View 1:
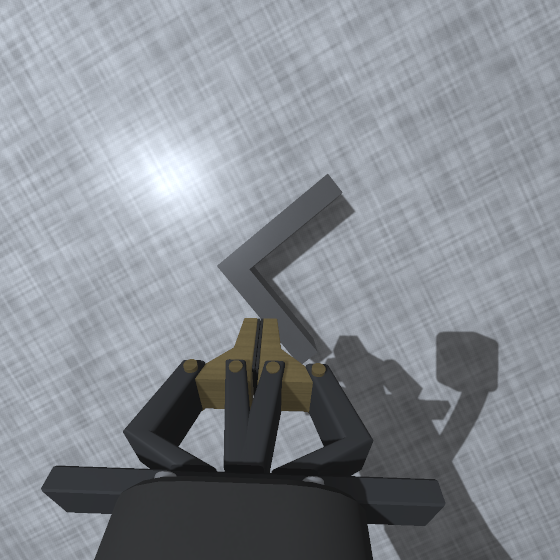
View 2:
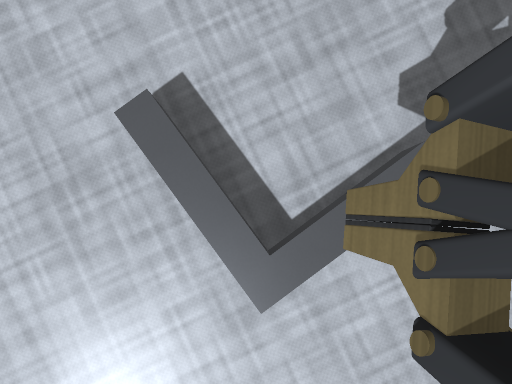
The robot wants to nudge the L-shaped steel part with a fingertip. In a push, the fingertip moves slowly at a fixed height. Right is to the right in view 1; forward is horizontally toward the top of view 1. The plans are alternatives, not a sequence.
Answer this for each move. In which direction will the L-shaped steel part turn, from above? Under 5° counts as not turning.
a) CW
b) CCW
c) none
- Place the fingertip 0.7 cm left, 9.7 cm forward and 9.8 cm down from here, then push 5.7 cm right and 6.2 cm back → a
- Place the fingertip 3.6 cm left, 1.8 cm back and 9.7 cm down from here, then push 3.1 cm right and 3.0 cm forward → c
